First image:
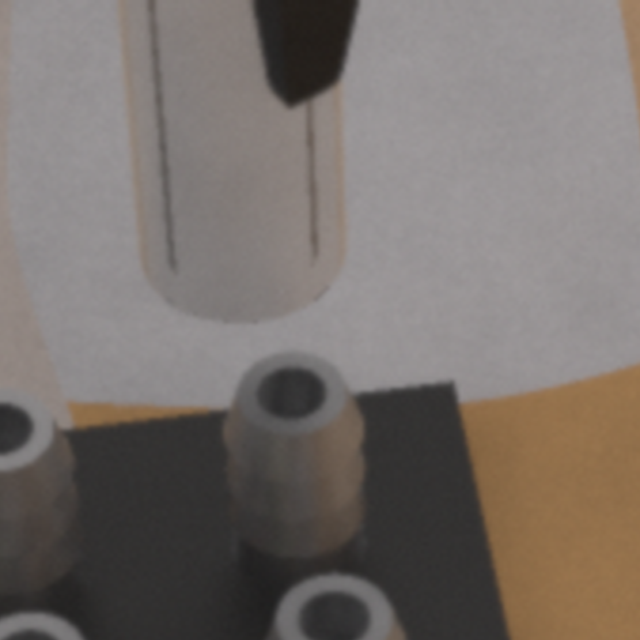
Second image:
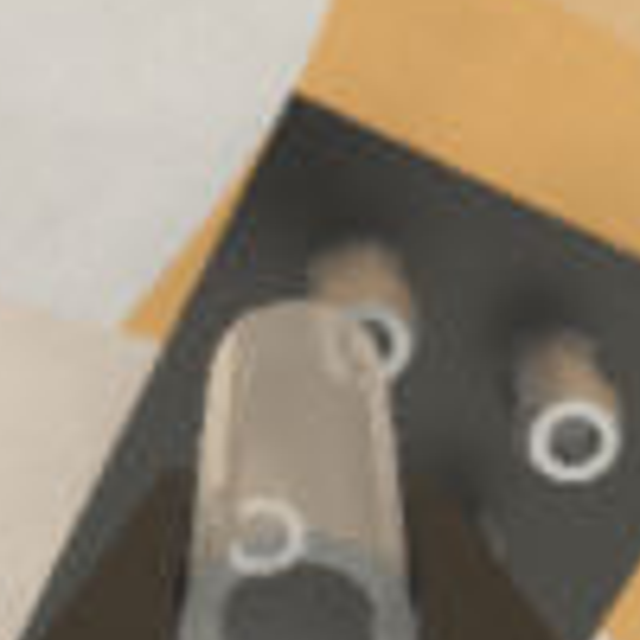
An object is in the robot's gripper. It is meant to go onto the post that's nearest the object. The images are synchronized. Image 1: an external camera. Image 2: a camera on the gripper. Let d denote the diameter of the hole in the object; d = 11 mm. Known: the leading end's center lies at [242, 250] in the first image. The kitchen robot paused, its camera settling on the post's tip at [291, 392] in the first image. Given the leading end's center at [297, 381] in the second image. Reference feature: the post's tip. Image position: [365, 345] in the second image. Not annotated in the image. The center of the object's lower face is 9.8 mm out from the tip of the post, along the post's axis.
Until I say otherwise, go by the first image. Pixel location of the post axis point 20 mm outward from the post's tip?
[283, 204]

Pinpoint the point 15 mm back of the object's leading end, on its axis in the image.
[234, 102]

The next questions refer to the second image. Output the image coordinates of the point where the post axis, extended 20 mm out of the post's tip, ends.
[374, 431]

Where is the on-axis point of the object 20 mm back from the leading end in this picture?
[297, 478]

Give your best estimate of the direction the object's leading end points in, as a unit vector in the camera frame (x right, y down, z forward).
[0.02, -0.34, 0.94]

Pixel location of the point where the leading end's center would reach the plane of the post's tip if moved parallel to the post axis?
[297, 342]

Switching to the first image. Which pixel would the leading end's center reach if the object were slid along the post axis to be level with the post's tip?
[248, 340]

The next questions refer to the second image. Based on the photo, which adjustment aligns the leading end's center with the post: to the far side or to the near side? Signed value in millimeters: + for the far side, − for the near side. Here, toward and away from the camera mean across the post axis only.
1

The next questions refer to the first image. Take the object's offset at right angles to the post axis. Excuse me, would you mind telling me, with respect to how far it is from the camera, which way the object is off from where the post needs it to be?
Too far from the camera

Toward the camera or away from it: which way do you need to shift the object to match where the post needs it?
Toward
